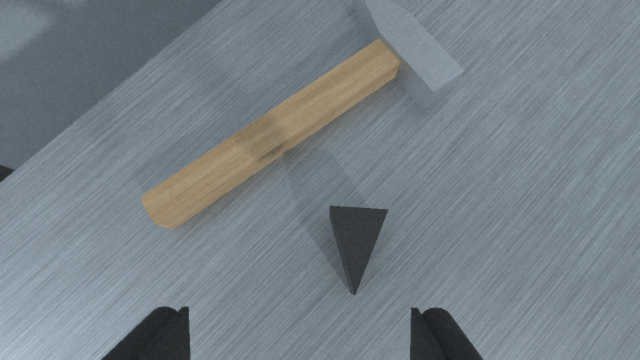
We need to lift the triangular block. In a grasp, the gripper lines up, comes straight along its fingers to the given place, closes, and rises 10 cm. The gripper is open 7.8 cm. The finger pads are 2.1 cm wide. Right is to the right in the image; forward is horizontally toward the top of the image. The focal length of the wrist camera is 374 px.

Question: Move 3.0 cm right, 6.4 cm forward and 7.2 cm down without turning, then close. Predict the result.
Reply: It's held firmly, and lifts cleanly.

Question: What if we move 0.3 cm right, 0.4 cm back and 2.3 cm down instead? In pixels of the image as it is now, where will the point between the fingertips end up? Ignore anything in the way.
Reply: (309, 337)

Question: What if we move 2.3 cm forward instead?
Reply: (300, 268)

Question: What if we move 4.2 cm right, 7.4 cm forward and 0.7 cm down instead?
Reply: (403, 144)
